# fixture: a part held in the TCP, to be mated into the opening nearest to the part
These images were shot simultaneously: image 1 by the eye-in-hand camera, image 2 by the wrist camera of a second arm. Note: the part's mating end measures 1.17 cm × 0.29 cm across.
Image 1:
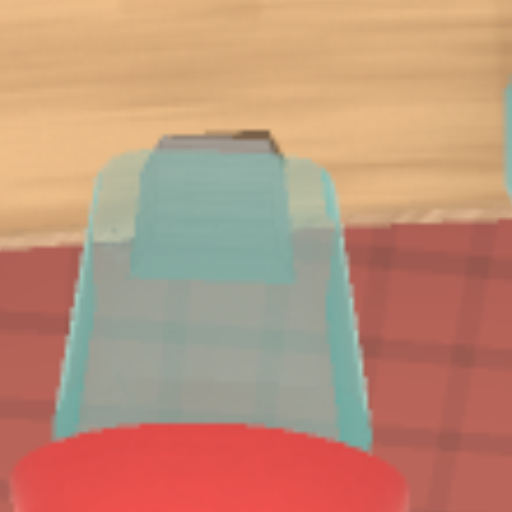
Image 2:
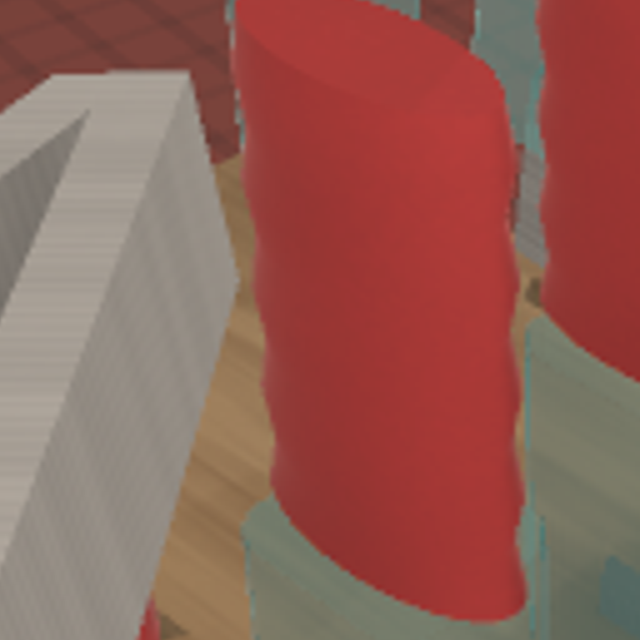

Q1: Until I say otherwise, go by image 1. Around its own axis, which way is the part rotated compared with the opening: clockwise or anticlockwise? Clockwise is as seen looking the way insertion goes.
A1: clockwise
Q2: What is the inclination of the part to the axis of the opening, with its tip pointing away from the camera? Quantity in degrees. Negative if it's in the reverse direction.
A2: -8
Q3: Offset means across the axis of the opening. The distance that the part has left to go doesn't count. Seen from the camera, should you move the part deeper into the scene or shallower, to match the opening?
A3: Deeper
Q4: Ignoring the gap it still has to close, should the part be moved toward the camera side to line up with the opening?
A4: No
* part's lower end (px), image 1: (214, 153)
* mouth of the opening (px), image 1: (216, 151)
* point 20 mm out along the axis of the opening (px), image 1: (216, 226)
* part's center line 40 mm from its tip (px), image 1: (210, 441)
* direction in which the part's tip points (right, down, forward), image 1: [0.01, -0.62, 0.78]
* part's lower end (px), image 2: (554, 264)
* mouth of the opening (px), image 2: (566, 309)
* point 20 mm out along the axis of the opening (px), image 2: (565, 138)
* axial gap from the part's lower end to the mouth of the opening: 6.4 mm
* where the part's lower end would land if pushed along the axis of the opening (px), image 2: (555, 317)
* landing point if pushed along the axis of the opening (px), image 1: (214, 132)
